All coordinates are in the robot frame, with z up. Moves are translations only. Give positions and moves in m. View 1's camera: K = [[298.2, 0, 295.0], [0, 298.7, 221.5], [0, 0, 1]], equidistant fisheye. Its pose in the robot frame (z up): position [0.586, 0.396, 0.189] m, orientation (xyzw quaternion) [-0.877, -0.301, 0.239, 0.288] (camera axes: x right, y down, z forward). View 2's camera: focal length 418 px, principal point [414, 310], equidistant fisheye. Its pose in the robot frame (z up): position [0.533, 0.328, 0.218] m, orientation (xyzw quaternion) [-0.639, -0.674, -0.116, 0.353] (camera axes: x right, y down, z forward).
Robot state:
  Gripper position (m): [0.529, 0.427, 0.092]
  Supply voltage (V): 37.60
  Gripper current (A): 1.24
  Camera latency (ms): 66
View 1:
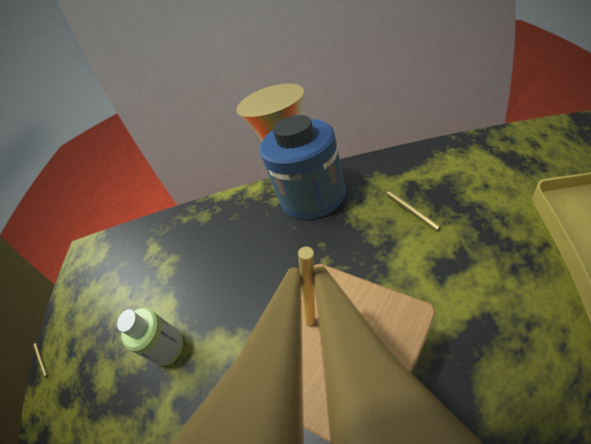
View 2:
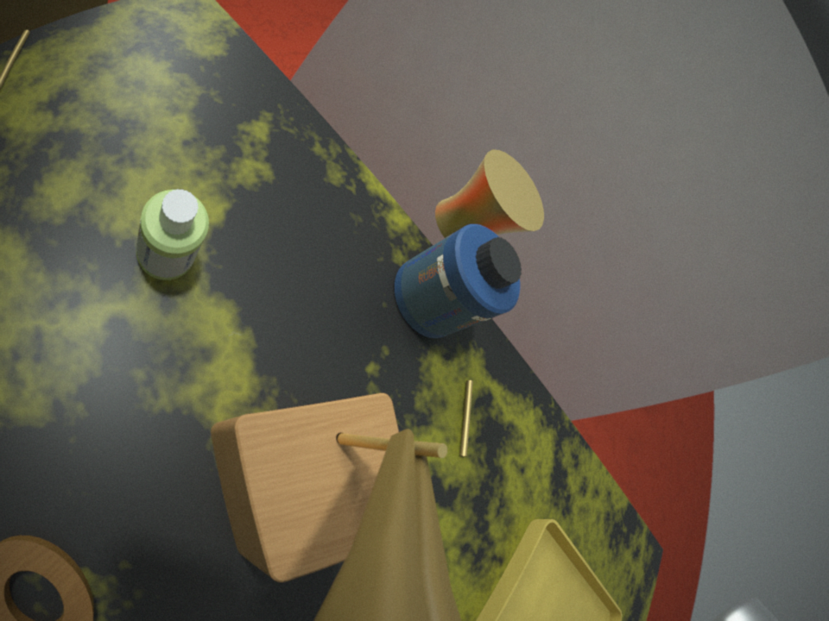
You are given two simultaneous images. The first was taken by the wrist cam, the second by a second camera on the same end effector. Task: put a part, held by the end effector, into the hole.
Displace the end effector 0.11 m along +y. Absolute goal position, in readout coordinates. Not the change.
[0.529, 0.537, 0.092]
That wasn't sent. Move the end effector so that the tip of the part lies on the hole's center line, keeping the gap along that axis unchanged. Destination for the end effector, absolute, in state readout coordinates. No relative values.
[0.529, 0.427, 0.092]
